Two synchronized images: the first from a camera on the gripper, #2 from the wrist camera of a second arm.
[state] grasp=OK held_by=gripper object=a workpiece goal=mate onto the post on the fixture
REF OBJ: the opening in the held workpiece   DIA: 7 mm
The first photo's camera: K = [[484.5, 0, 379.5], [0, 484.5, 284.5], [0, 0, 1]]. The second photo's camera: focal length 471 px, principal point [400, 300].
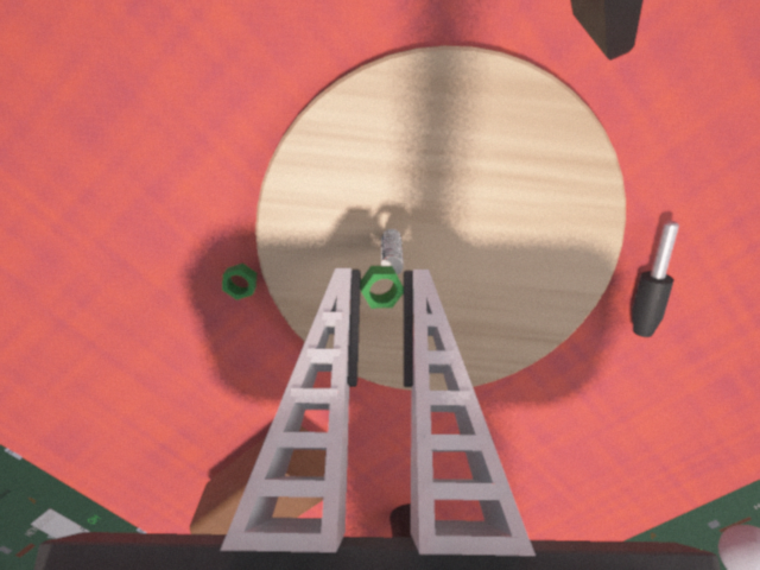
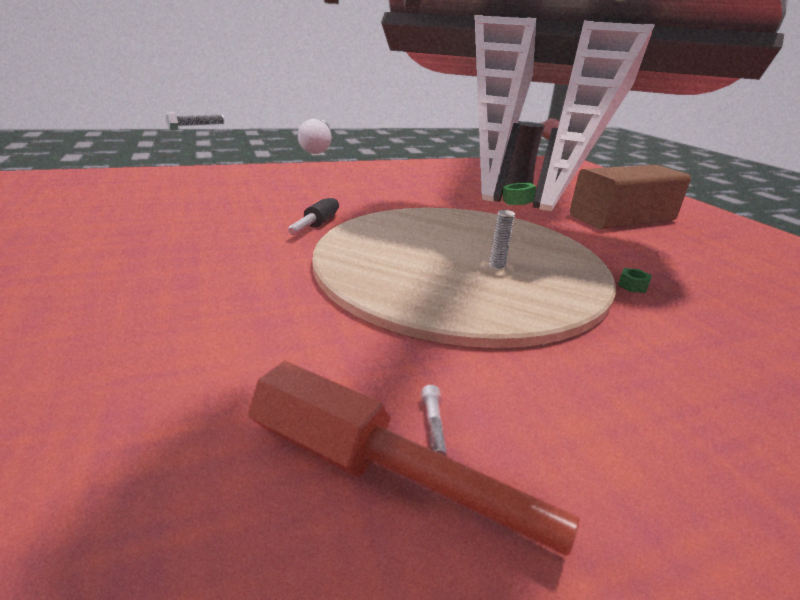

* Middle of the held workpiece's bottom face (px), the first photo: [379, 282]
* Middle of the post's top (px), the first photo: [392, 266]
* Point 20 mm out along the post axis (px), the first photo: [393, 304]
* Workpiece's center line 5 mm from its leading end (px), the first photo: [383, 291]
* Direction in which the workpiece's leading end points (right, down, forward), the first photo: [-0.18, -0.47, 0.87]
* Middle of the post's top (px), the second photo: [506, 212]
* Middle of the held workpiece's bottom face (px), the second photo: [519, 201]
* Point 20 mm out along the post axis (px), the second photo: [517, 152]
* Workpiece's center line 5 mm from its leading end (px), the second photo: [518, 186]
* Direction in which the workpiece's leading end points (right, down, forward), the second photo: [0.12, 0.90, 0.42]
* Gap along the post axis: 3.7 mm
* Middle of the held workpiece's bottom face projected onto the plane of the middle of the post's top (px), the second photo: [517, 212]
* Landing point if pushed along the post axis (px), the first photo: [379, 275]
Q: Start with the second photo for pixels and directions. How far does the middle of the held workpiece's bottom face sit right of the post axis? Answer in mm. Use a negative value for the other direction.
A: 3.5
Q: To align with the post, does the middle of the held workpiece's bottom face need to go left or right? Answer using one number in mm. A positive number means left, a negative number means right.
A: 3.5
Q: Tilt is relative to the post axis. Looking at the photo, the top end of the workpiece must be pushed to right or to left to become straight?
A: right
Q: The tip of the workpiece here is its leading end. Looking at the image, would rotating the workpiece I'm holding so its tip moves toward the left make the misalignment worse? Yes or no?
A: No
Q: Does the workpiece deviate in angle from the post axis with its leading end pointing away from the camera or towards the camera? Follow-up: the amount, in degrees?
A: Towards, 2 degrees
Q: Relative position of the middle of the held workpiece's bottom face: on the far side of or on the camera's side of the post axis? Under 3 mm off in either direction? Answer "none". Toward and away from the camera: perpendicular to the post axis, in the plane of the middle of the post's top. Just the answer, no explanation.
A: none
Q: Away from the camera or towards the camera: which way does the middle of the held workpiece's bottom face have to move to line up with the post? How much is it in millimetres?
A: Towards, 2.3 mm
